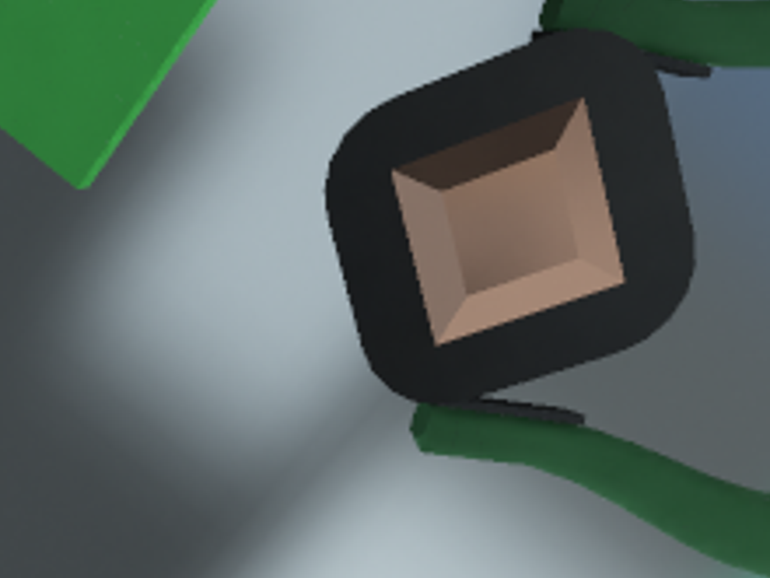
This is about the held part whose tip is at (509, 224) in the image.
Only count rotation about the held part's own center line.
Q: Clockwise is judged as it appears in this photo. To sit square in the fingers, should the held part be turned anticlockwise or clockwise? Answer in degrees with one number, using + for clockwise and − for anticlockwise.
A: 31
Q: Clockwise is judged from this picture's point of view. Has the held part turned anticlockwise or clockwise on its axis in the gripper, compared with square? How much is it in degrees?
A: anticlockwise, 31°
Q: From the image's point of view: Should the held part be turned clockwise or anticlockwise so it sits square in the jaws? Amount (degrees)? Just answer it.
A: clockwise, 31°
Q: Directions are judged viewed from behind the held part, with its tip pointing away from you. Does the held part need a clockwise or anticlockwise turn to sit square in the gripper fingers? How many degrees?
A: anticlockwise, 31°
